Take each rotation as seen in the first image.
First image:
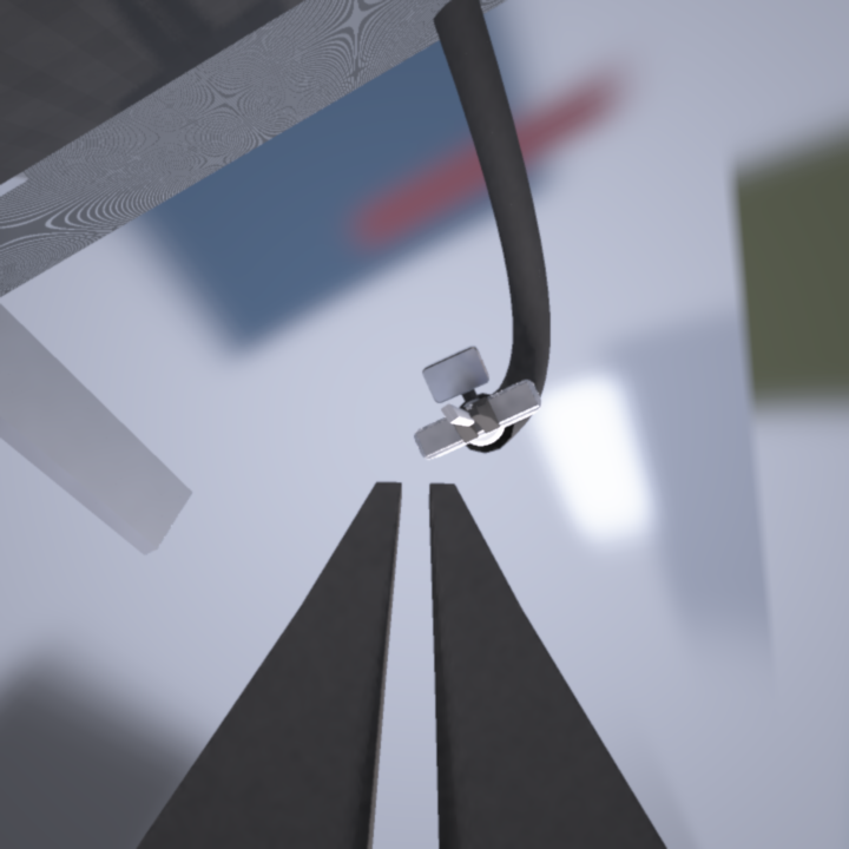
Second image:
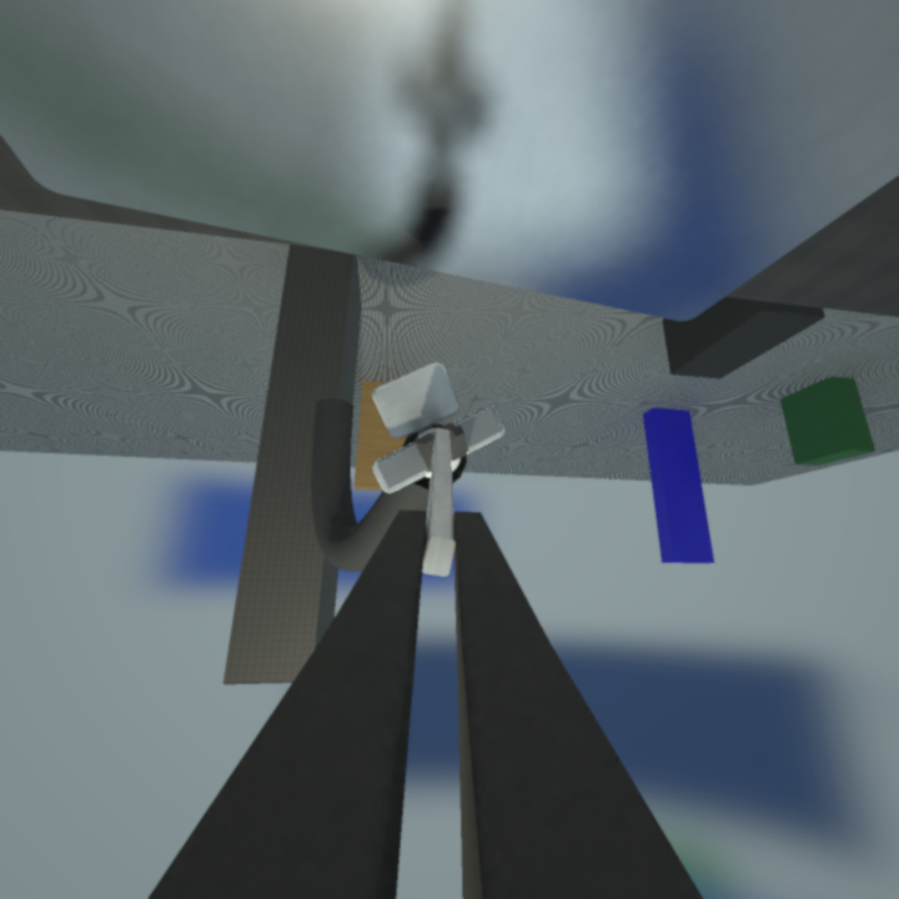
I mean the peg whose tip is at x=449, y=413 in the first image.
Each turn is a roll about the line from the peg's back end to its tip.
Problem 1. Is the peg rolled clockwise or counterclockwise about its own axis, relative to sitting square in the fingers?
Counterclockwise
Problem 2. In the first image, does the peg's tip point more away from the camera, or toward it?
Toward
